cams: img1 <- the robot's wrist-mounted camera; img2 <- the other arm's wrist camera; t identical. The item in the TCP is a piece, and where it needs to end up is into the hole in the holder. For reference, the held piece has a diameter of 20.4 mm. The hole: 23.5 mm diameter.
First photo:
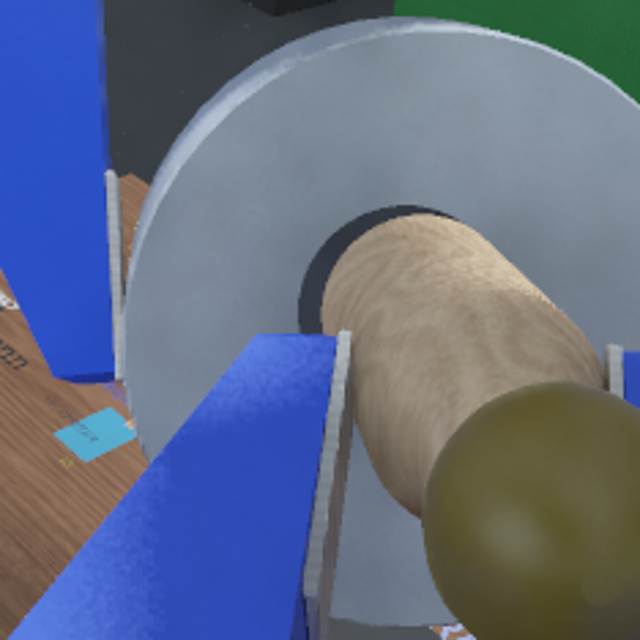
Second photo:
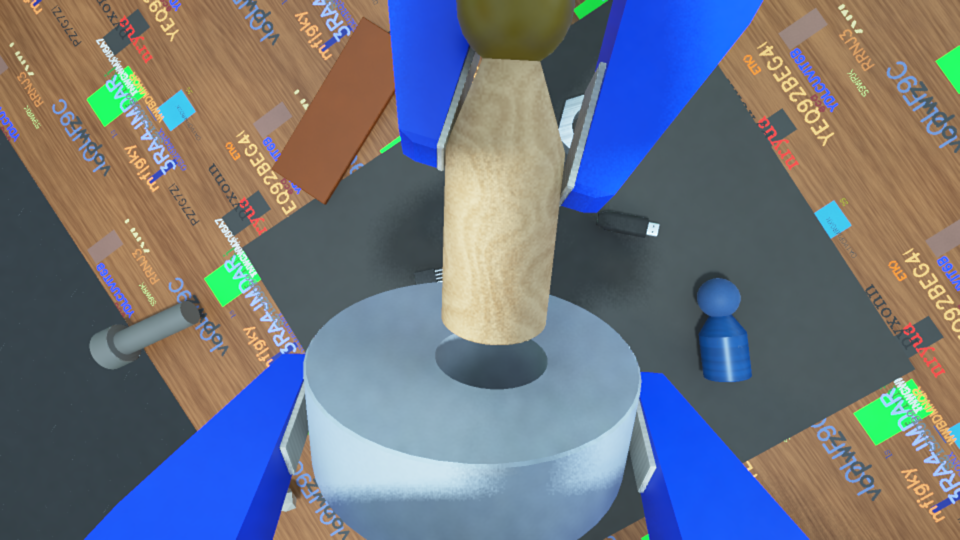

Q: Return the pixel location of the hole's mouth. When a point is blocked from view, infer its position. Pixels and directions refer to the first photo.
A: (402, 308)
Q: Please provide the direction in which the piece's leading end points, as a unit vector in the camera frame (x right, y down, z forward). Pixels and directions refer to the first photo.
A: [-0.18, -0.11, 0.98]
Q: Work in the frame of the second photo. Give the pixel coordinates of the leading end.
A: (493, 319)
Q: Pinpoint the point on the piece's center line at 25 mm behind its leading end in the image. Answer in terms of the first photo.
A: (467, 383)
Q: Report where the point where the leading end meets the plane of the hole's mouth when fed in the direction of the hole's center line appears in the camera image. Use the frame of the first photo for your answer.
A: (403, 287)
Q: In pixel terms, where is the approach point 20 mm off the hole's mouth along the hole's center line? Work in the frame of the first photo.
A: (435, 360)
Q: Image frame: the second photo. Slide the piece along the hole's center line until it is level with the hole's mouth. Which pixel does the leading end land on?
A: (490, 361)
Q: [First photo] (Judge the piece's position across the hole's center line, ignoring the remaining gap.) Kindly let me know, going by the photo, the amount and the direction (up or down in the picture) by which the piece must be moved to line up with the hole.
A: Down, 2.4 mm
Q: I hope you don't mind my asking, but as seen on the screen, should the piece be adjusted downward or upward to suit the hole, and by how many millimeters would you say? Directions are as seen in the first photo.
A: Downward, 2.4 mm
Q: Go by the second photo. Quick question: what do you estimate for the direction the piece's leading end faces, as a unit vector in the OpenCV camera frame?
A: [-0.05, 0.92, 0.38]
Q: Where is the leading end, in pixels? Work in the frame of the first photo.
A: (418, 309)
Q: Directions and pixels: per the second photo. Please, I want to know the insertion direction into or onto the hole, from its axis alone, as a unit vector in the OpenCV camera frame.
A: [-0.05, 0.92, 0.38]
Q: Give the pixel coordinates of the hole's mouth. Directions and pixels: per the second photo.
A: (491, 355)
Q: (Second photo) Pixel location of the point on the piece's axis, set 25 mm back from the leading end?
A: (502, 194)
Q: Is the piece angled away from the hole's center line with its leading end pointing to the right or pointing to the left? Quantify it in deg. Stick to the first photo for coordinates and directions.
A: 0.0°
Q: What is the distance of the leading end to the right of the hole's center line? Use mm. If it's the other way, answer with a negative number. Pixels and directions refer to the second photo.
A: -0.1
